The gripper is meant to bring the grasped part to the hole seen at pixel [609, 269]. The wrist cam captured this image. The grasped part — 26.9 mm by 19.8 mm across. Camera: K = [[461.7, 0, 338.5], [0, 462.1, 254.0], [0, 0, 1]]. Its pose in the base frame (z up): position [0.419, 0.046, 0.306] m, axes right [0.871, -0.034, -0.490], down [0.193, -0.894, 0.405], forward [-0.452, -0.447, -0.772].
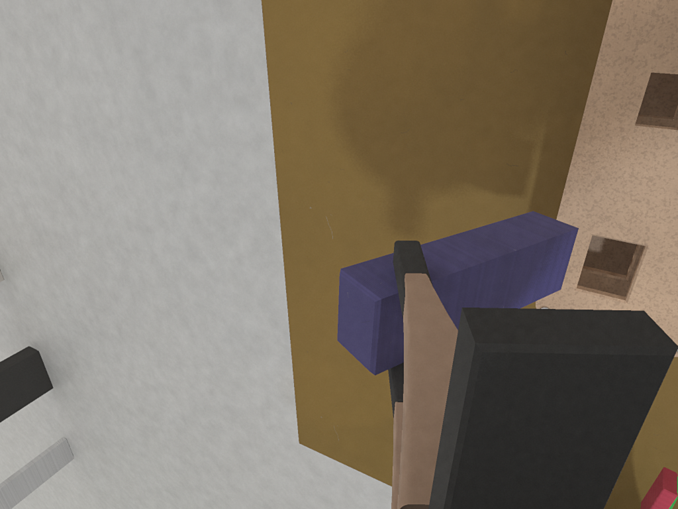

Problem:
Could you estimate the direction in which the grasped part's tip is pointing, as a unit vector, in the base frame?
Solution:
[0.45, -0.05, -0.89]
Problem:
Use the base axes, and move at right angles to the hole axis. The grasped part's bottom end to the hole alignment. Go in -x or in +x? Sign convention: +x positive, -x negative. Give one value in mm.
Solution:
24.0
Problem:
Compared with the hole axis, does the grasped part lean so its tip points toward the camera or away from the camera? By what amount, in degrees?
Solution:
away, 3 degrees
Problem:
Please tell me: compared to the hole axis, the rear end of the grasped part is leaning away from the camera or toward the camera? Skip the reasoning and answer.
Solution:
toward
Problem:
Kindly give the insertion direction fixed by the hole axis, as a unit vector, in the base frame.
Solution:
[0.00, 0.00, -1.00]
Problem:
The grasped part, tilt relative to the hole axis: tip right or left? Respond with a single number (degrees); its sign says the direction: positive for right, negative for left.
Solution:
27
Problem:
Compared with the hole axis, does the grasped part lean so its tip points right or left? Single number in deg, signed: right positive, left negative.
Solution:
27
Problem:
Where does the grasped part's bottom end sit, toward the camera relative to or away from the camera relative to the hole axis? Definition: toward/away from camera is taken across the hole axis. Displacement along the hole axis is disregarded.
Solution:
toward
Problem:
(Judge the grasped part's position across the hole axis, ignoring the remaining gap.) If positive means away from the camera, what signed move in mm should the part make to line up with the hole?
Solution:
+17.0 mm
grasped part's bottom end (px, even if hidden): (548, 249)
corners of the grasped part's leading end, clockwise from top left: (536, 214), (576, 229), (560, 284), (524, 267)
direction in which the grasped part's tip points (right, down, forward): [0.83, -0.23, 0.51]
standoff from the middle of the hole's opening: 27.3 mm
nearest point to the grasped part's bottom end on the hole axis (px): (606, 298)
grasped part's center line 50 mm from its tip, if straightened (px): (527, 311)
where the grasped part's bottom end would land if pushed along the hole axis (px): (557, 225)
